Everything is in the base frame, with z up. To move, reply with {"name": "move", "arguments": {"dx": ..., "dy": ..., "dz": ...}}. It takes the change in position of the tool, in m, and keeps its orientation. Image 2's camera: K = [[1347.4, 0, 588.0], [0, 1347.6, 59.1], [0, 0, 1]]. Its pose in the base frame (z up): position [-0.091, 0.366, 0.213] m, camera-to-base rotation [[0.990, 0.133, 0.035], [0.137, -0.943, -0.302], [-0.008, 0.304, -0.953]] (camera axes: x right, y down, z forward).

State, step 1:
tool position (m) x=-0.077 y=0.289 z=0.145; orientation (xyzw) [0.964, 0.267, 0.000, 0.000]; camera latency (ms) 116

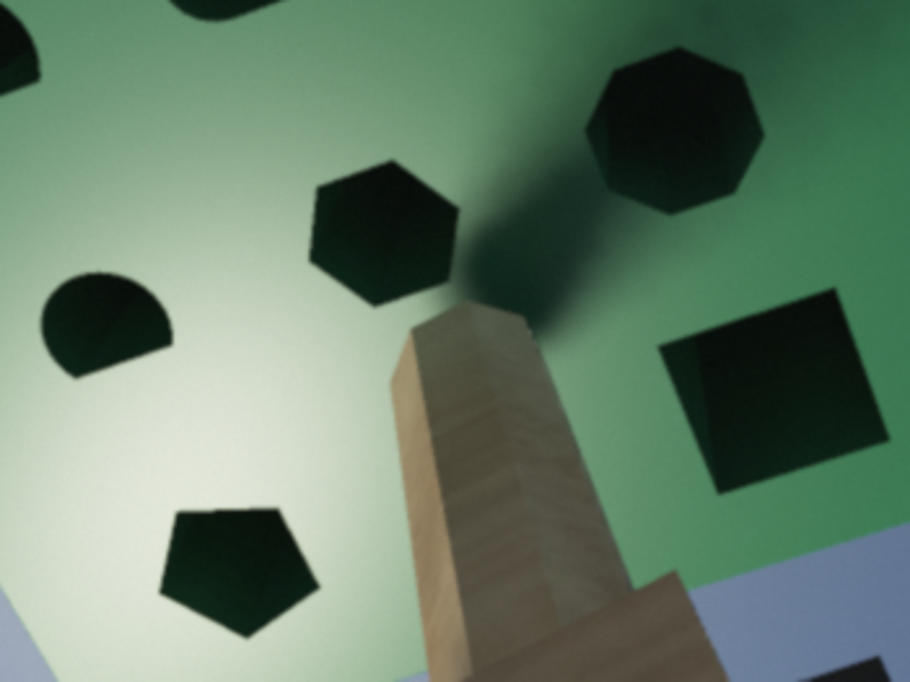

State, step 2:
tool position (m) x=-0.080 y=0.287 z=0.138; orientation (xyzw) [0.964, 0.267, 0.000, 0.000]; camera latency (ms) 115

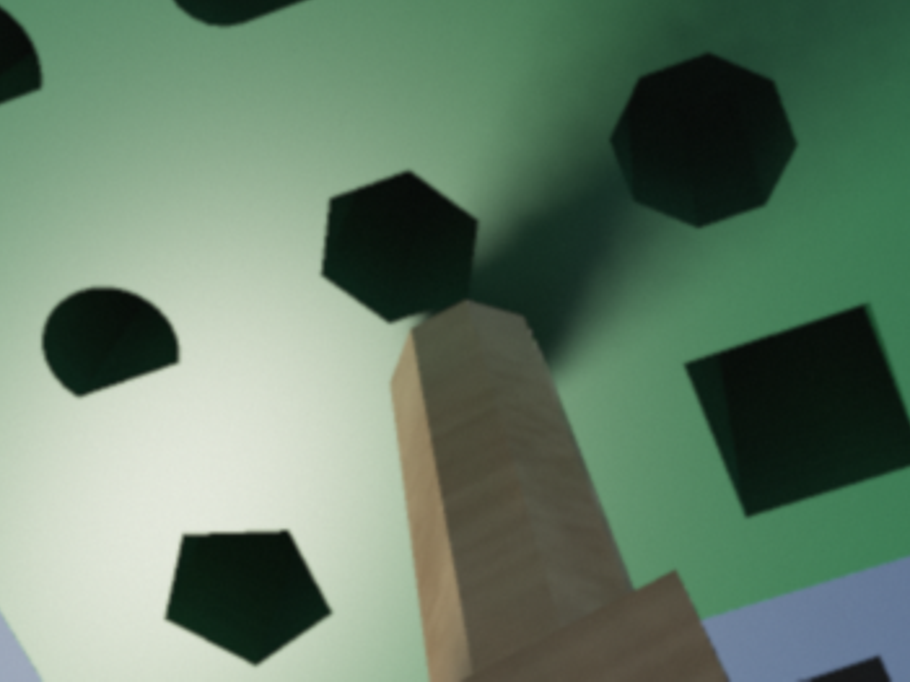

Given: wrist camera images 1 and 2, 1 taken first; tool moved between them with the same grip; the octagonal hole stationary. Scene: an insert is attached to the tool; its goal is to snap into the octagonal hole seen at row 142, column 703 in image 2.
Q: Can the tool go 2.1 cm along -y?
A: {"name": "move", "arguments": {"dx": 0.000, "dy": -0.021, "dz": 0.000}}
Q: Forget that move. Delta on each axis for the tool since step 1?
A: x=-0.003 y=-0.002 z=-0.007
